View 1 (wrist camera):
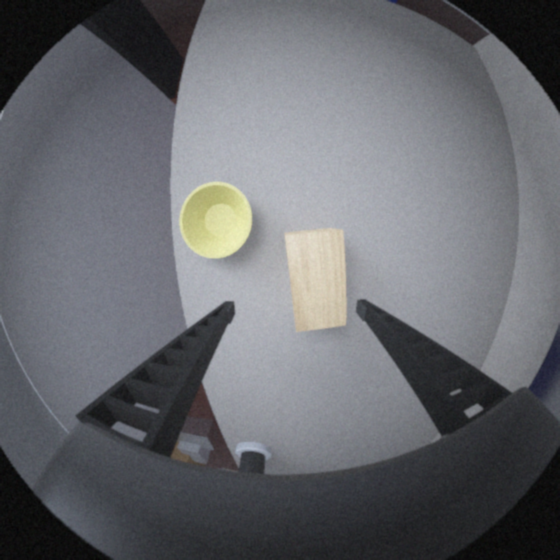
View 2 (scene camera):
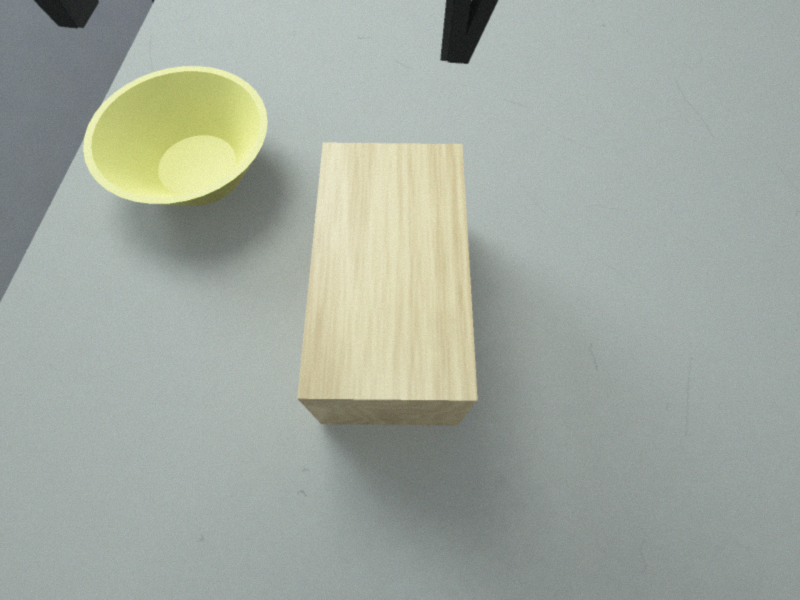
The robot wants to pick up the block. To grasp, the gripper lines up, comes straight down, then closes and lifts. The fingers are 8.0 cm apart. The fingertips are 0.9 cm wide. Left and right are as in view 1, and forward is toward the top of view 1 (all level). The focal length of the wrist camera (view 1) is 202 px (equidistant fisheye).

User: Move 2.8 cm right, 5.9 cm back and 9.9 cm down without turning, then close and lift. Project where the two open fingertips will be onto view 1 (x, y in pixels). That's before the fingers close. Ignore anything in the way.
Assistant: (279, 318) and (344, 317)

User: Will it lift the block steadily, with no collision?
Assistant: Yes.
